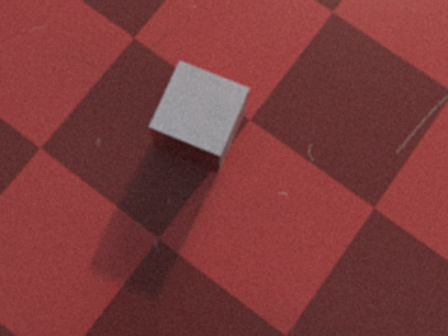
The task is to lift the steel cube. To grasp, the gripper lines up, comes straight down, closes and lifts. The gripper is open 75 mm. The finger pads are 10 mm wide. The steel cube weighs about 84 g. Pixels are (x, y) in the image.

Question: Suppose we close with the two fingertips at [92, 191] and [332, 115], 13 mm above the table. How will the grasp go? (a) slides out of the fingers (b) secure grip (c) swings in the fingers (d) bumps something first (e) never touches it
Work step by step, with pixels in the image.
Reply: Way in: clear.
The fingers overlap it by 9 mm from their tips.
They meet a corner or a slope.
That's too steep for friction to hold.
Answer: a
